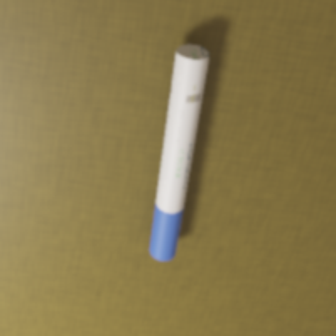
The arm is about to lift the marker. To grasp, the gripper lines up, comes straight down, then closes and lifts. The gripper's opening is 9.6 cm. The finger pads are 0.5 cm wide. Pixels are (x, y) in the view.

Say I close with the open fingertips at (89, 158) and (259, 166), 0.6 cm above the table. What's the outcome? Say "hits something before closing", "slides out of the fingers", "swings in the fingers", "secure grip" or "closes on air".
secure grip
